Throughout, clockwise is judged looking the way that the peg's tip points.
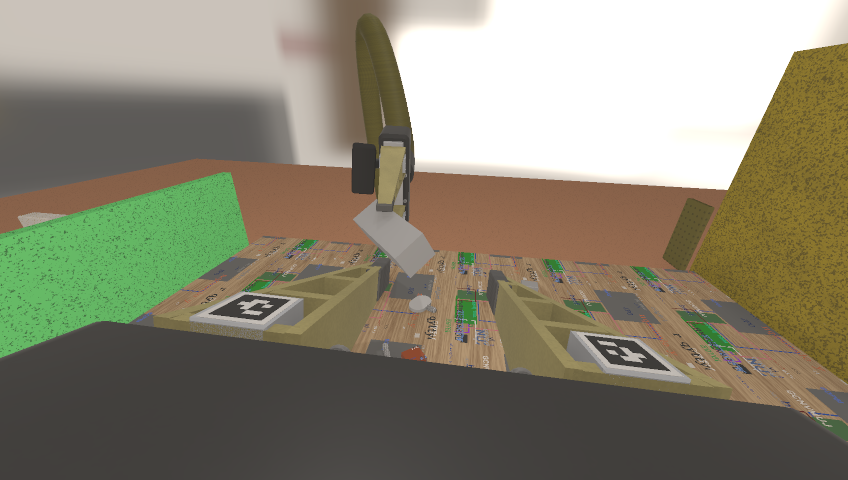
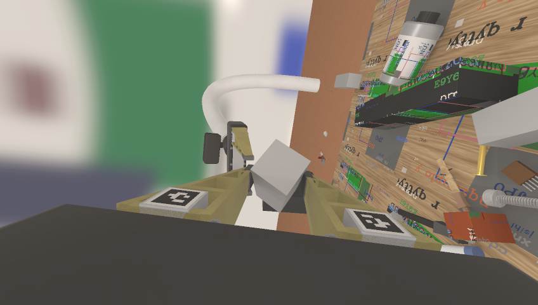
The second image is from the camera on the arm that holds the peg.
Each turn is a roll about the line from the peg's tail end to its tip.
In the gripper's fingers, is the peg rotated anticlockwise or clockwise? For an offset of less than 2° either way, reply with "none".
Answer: clockwise
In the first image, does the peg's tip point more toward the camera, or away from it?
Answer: toward
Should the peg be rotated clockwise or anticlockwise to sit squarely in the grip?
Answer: anticlockwise
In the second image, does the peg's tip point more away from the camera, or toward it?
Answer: away
